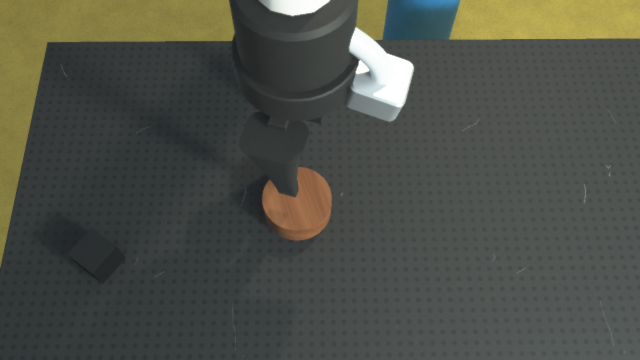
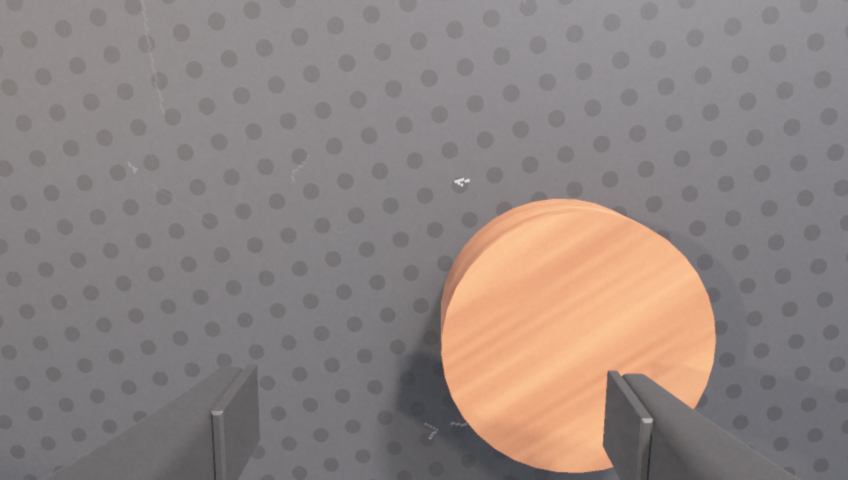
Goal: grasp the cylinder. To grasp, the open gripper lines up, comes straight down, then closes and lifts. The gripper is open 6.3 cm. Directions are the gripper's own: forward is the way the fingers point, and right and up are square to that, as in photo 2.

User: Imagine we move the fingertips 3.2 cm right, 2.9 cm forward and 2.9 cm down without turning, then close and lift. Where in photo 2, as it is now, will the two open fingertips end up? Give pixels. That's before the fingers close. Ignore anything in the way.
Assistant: [431, 466] and [702, 471]

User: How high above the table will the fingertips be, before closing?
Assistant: 1.2 cm

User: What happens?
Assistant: A finger catches its edge, and pushes it aside.

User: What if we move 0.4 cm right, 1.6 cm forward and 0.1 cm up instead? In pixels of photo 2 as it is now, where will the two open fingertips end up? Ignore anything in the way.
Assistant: [296, 365] and [602, 371]

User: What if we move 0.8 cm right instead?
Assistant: [303, 400] and [649, 406]

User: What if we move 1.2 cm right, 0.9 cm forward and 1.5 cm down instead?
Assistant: [331, 452] and [645, 458]
